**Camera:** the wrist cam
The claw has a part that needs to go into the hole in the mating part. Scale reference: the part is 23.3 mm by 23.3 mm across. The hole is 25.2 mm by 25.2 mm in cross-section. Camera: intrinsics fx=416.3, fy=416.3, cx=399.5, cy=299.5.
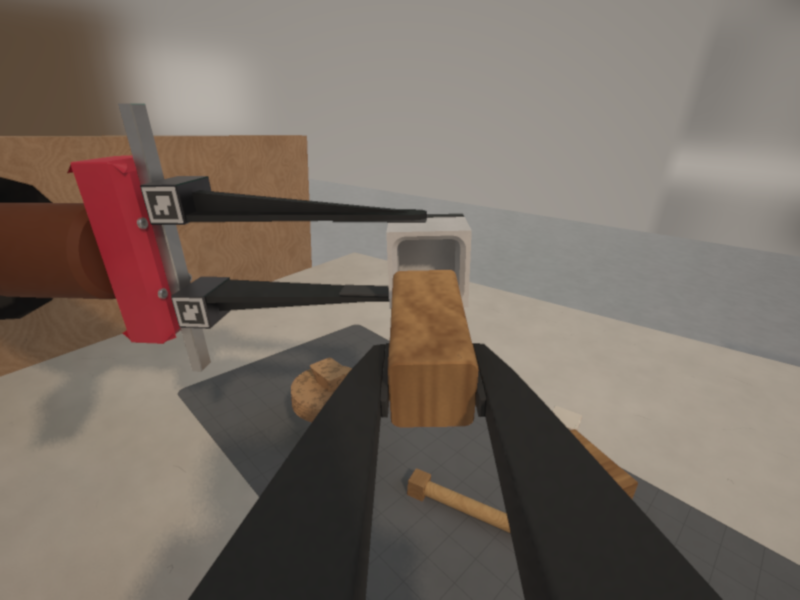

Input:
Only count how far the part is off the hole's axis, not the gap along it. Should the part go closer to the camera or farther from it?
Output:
Closer

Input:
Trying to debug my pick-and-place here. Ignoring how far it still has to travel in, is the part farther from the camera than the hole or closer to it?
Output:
Farther

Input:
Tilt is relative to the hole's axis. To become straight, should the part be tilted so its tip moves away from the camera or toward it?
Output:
It should be tilted so its tip moves away from the camera.

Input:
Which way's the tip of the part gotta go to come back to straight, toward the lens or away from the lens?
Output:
Away

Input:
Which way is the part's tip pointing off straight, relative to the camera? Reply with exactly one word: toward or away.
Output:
toward

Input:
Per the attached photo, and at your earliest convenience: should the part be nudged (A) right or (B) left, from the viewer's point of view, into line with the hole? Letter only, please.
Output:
A
